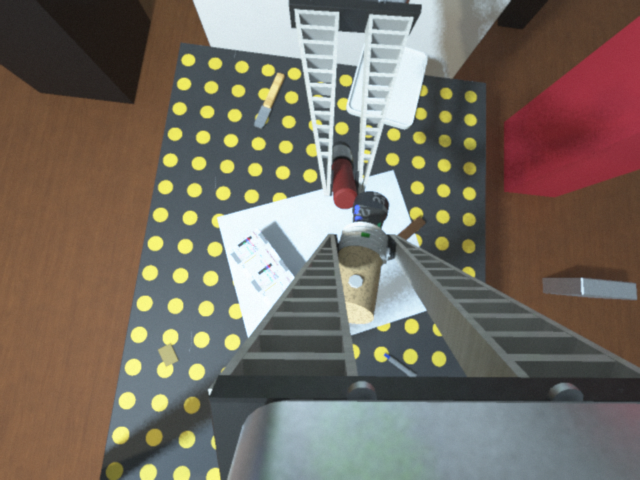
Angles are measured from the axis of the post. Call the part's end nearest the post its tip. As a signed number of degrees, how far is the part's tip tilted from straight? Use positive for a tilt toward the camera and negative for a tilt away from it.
+11.2°
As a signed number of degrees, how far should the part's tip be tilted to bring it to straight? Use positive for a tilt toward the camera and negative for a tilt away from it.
-11.2°
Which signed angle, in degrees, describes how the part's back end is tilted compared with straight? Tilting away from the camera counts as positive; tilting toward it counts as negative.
+11.2°
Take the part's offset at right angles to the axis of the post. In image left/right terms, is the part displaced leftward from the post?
No
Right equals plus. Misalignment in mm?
16.0 mm
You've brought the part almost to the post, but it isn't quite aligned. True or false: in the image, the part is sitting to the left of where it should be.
False
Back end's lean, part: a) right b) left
b
